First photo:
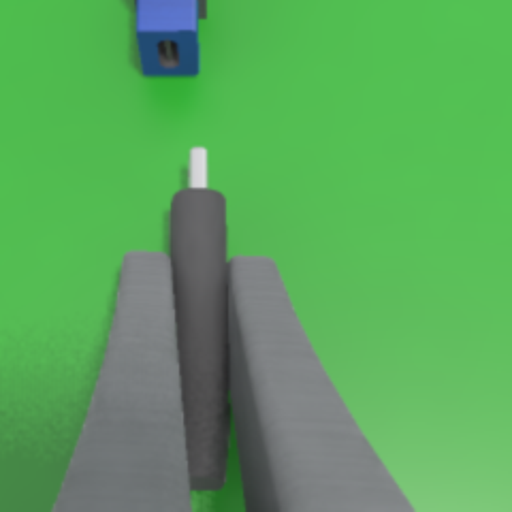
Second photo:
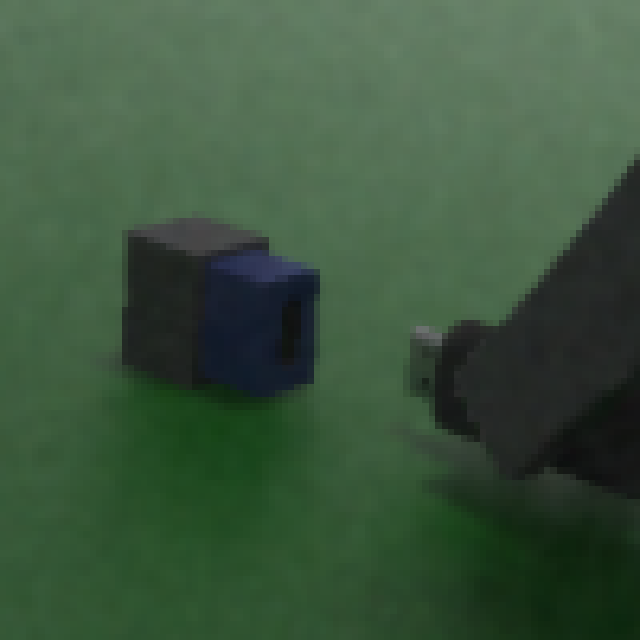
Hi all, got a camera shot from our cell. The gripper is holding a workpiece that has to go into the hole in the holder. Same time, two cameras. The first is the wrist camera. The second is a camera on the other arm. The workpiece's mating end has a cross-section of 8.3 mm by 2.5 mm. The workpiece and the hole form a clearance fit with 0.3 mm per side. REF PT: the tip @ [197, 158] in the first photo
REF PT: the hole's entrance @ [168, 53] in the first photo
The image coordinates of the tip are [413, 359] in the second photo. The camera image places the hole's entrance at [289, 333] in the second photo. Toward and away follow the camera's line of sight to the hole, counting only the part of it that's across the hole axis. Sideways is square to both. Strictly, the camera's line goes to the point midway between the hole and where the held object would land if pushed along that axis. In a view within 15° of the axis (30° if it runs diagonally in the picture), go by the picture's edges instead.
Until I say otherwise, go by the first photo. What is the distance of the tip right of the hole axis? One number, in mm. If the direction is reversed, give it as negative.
4.2
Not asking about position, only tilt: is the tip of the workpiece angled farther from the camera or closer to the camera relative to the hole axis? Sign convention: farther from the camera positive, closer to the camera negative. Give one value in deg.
0
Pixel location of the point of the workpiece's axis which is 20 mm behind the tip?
[197, 294]
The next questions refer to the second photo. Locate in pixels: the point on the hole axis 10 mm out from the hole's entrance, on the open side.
[346, 353]
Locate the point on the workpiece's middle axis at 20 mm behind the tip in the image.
[536, 401]
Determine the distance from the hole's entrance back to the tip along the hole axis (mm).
17.1
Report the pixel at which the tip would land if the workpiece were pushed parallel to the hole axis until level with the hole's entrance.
[316, 325]
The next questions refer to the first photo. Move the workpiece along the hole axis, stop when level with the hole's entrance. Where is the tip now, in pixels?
[196, 53]
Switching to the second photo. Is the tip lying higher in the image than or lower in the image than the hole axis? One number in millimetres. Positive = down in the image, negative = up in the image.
-1.9
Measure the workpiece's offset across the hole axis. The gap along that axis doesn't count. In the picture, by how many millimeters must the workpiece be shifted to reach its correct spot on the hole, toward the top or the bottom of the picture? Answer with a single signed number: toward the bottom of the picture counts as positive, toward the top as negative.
+1.9 mm
